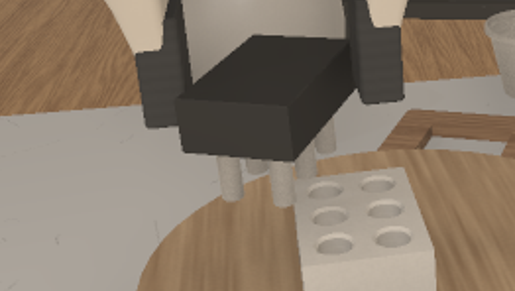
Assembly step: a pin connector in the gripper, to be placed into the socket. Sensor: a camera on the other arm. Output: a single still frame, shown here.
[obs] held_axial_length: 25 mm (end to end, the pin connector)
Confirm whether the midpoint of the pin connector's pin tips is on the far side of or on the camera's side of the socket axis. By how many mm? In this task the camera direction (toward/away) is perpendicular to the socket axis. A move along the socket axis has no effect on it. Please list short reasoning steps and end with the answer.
Lower end at (281, 172), socket at (357, 212)
Gap along the axis ≈ 5.8 mm
Pushed straight in, it lands at (284, 195)
Its miss has a component of 24.5 px away from the camera
Scale that way ≈ 2.15 px/mm
Offset = 24.5 / 2.15 = 11.4 mm
=> 11.4 mm to the far side
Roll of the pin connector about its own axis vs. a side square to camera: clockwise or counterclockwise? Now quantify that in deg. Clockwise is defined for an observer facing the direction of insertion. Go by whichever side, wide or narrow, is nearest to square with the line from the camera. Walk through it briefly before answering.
Across its lower end, its midline runs from (250, 169) to (313, 175)
Square to the camera, that would run from (247, 176) to (315, 167)
So it's rolled about 27° clockwise
=> 27° clockwise
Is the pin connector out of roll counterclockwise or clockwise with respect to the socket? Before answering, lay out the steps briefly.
Across its lower end, its midline runs from (250, 169) to (313, 175)
Matched to the socket, that would run from (247, 176) to (316, 167)
So it's rolled about 27° clockwise
=> Clockwise
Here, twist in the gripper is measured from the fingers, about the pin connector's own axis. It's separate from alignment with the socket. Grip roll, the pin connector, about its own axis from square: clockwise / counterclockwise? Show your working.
Across its lower end, its midline runs from (250, 169) to (313, 175)
Square in the fingers, that would run from (247, 176) to (316, 167)
So it's rolled about 27° clockwise
=> Clockwise
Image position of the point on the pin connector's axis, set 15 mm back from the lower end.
(273, 110)
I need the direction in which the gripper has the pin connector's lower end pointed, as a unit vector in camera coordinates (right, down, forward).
[0.08, 0.93, 0.36]
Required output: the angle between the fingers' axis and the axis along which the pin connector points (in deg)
2
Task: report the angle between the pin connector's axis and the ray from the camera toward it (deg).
62
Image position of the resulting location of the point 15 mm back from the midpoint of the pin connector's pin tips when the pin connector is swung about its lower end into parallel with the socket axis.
(275, 109)
